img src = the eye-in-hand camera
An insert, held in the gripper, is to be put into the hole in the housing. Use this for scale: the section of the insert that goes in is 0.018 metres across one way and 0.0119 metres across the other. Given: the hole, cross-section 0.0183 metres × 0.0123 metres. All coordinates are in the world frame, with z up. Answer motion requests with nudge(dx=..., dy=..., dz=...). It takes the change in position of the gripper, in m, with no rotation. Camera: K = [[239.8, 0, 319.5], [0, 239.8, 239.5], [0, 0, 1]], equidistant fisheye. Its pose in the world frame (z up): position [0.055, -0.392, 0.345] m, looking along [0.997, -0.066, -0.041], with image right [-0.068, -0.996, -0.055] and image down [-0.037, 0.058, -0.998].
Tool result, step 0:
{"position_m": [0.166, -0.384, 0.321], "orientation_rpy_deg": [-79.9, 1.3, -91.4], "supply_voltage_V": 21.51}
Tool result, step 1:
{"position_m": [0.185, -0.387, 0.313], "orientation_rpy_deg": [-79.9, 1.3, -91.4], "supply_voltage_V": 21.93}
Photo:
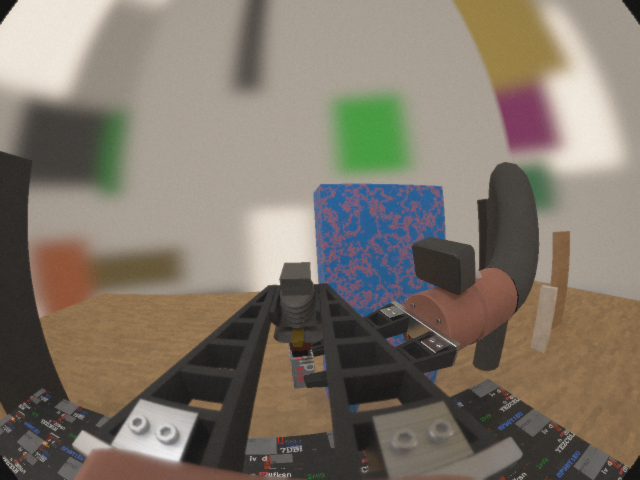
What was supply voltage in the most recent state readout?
21.93 V

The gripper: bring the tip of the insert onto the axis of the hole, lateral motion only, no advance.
nudge(dx=0.014, dy=0.001, dz=0.003)

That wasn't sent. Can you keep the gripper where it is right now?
nudge(dx=0.000, dy=0.000, dz=0.000)

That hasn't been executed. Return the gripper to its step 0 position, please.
nudge(dx=-0.019, dy=0.003, dz=0.008)
